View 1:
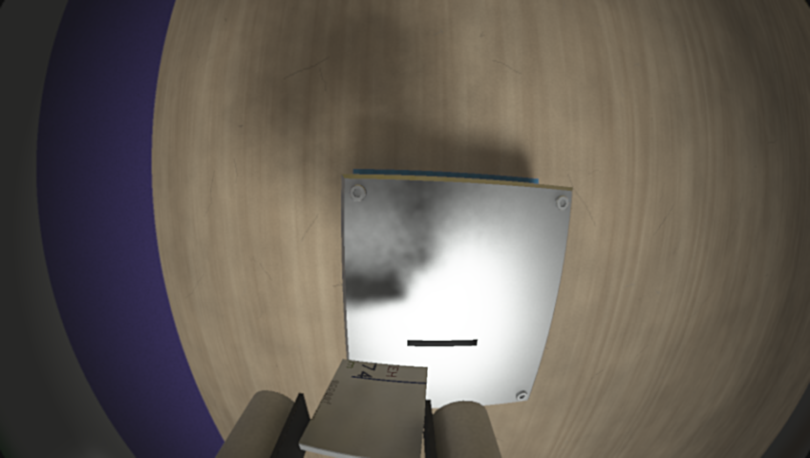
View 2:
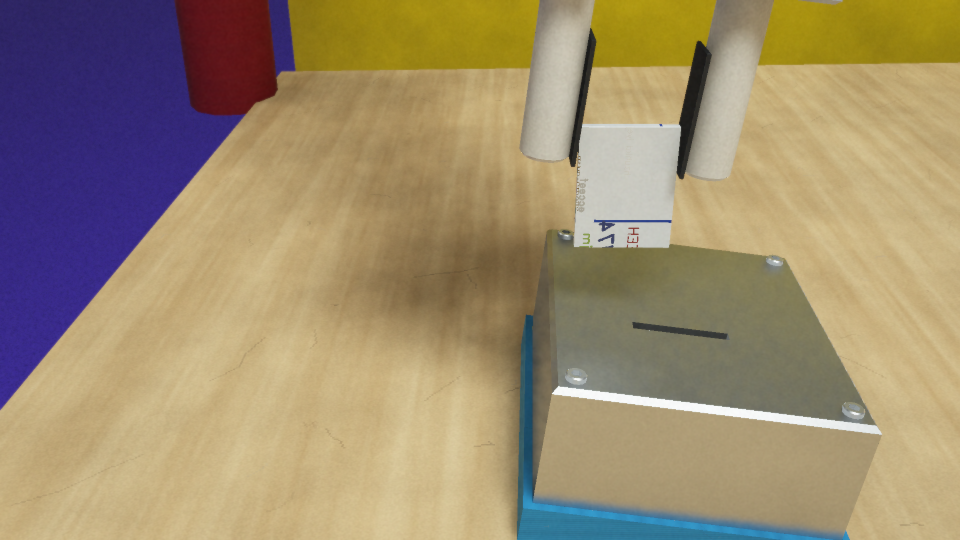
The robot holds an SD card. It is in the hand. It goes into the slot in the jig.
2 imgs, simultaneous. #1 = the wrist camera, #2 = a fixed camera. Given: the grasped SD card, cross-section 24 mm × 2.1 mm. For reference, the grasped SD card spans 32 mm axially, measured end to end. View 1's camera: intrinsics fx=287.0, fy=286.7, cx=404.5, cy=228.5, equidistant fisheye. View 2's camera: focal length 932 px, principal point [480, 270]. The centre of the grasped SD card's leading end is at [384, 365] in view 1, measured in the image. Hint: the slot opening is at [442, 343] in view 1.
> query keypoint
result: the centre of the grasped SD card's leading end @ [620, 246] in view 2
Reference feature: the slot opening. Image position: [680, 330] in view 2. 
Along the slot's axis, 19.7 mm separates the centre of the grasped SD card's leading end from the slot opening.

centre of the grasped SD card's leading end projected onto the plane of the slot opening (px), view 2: [607, 312]

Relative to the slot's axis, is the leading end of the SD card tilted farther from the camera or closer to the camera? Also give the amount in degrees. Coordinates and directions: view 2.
farther, 1.7°
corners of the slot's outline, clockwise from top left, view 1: [406, 339], [478, 338], [477, 346], [406, 346]
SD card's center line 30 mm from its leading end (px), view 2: [629, 133]
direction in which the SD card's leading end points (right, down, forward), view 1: [0.11, -0.19, 0.98]
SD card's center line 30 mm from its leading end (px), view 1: [358, 451]
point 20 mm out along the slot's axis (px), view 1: [450, 380]

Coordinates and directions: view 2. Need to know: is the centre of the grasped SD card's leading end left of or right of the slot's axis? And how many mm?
left, 19 mm
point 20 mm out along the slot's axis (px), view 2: [697, 262]

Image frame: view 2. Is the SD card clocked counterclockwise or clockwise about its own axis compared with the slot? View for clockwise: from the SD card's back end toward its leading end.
counterclockwise

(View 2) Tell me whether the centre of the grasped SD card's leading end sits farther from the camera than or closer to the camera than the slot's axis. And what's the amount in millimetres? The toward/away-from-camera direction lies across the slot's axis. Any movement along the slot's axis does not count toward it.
farther, 1 mm

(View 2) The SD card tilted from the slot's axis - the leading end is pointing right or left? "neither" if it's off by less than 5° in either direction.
right

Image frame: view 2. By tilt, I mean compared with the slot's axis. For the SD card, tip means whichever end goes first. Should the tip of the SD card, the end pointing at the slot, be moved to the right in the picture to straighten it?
No
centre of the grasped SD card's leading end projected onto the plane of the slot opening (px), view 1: [388, 330]
